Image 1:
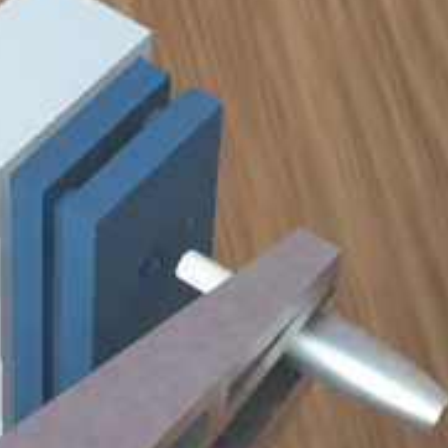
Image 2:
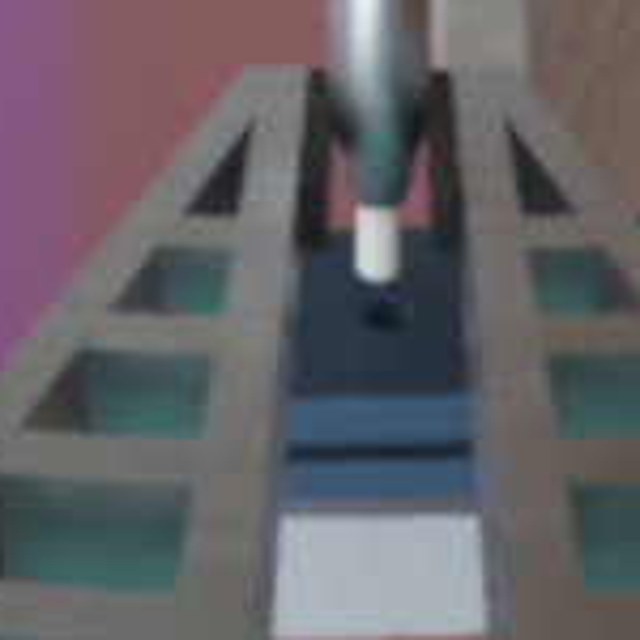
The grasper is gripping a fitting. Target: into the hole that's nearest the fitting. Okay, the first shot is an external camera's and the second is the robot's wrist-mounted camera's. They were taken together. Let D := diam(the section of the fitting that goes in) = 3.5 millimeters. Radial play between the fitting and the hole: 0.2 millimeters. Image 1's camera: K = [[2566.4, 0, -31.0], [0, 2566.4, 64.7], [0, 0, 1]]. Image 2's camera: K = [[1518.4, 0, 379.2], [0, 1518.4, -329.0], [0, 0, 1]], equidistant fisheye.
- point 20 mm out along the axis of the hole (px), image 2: (379, 110)
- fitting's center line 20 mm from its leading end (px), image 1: (336, 353)
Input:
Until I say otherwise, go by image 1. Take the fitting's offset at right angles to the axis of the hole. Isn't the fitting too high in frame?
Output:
Yes
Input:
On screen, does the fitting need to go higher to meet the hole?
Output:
No
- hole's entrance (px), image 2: (386, 314)
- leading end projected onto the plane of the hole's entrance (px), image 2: (380, 296)
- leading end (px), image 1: (185, 263)
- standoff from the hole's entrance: 3 mm
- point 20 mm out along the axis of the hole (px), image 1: (297, 355)
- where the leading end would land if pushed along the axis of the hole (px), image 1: (163, 249)
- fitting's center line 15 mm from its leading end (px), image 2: (379, 111)
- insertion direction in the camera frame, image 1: [-0.76, -0.45, 0.46]
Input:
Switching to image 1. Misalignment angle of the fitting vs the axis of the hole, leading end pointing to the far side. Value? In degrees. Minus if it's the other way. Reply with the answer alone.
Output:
-2
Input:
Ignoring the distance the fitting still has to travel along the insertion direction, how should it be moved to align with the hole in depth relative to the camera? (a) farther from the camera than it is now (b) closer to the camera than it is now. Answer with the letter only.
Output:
b
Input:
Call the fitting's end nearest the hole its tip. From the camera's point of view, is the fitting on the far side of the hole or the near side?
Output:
The far side
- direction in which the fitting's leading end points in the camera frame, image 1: [-0.78, -0.45, 0.43]
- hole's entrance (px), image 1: (149, 264)
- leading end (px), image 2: (379, 267)
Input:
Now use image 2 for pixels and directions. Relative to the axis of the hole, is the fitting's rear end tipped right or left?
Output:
right
